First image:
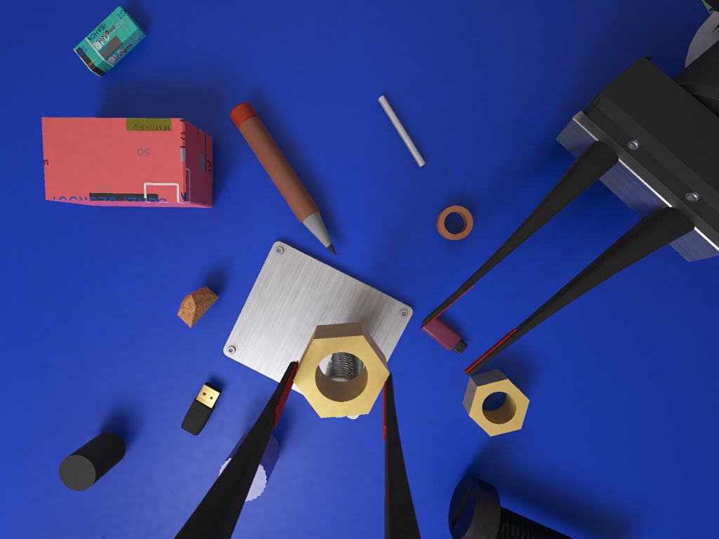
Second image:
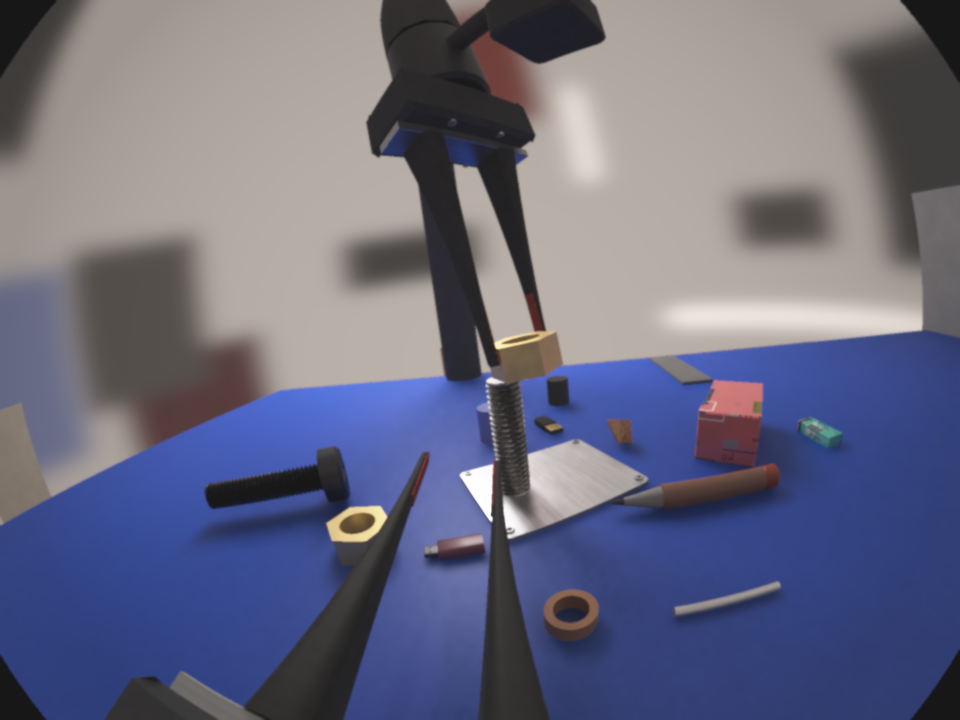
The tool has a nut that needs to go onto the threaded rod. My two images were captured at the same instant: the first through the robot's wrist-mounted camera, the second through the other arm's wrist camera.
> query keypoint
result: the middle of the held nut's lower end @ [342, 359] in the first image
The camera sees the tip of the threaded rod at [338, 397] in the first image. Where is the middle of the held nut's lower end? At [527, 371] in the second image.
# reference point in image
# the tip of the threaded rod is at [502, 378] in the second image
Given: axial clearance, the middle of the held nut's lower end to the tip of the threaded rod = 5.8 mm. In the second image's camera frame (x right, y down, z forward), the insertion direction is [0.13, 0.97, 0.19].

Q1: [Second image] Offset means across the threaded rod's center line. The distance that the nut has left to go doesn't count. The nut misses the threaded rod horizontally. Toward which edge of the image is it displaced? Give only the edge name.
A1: right
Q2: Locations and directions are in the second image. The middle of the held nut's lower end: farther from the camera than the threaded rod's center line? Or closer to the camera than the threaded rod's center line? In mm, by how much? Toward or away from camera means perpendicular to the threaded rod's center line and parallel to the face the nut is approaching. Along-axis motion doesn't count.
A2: 14.4 mm closer
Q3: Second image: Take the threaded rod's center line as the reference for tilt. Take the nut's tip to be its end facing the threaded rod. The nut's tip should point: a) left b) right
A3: a
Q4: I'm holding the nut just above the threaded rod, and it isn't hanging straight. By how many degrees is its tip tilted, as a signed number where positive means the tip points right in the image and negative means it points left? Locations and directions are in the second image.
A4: 6°
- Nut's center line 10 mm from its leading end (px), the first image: [341, 369]
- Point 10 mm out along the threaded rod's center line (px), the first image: [335, 408]
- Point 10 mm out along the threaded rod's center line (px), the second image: [500, 361]
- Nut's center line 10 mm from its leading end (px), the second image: [523, 352]
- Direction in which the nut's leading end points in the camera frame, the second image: [0.24, 0.95, 0.18]
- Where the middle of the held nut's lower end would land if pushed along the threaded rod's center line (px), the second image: [528, 382]
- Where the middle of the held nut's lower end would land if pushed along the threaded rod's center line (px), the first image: [343, 355]
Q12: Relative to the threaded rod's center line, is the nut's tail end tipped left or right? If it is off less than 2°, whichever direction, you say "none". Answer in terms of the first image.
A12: Right
